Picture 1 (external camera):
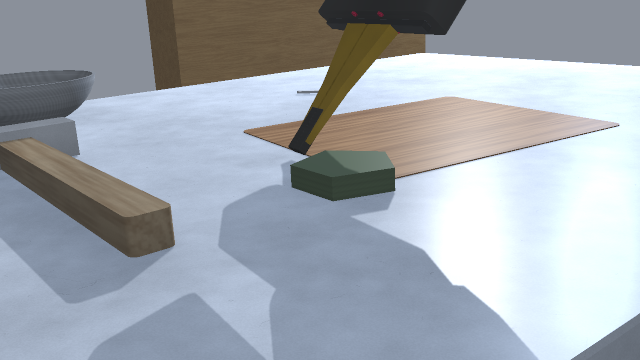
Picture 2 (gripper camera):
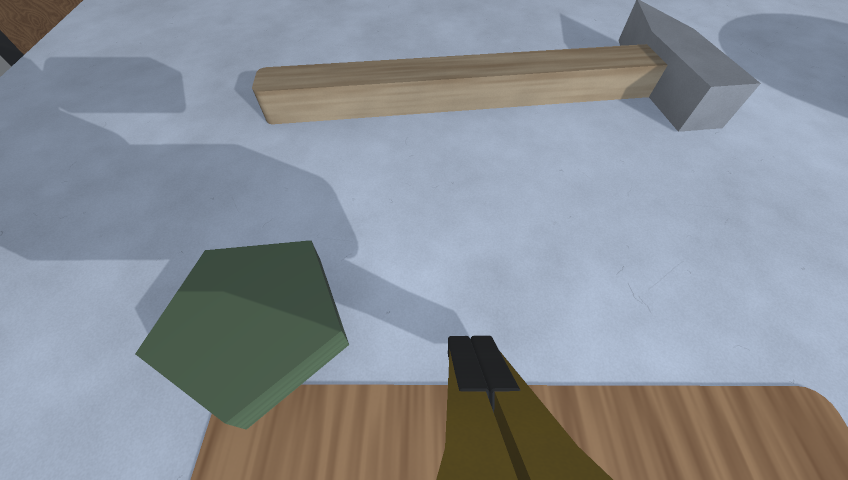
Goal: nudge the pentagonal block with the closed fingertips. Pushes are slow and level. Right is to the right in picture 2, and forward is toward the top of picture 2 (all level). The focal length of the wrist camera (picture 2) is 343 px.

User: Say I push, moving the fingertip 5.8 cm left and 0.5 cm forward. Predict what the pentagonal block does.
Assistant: It slides along with almost no turn.

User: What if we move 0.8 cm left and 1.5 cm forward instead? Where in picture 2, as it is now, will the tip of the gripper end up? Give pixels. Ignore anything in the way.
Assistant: (446, 307)

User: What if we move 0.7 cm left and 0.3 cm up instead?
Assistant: (451, 342)
